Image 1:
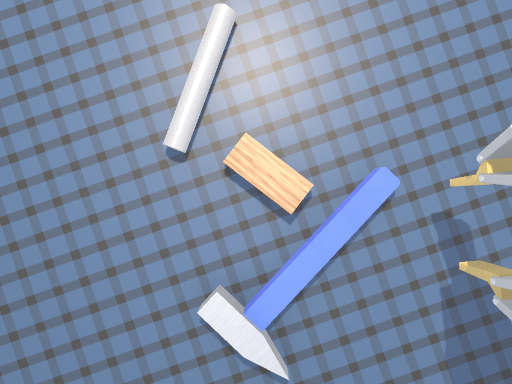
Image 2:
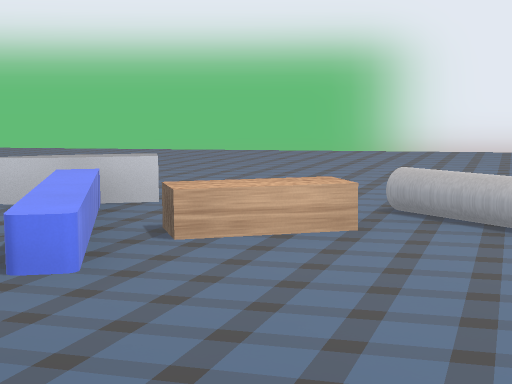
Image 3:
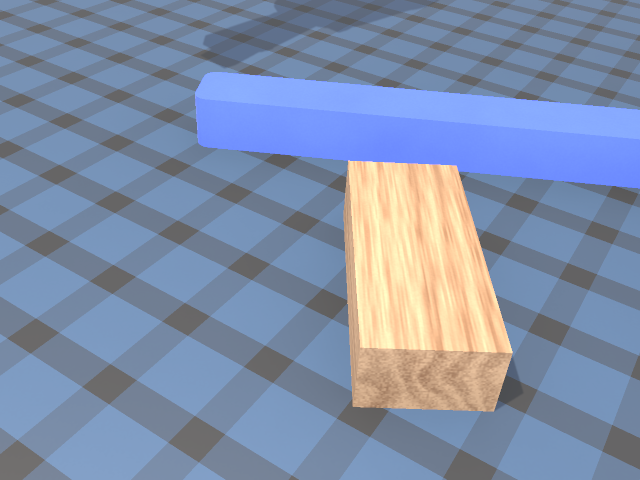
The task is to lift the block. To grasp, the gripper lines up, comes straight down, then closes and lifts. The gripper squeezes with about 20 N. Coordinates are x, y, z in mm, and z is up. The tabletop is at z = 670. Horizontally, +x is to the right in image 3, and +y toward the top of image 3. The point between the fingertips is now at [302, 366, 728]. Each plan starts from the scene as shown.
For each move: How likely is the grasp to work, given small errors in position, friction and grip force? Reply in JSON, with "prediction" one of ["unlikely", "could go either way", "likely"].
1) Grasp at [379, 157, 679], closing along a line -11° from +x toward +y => {"prediction": "could go either way"}
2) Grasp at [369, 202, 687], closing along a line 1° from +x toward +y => {"prediction": "likely"}
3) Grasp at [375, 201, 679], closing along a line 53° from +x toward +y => {"prediction": "unlikely"}
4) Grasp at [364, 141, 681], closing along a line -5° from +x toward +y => {"prediction": "unlikely"}
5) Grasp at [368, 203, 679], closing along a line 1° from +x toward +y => {"prediction": "likely"}
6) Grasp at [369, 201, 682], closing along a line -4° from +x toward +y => {"prediction": "likely"}
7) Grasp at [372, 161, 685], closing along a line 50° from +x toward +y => {"prediction": "unlikely"}
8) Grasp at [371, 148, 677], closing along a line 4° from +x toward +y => {"prediction": "unlikely"}
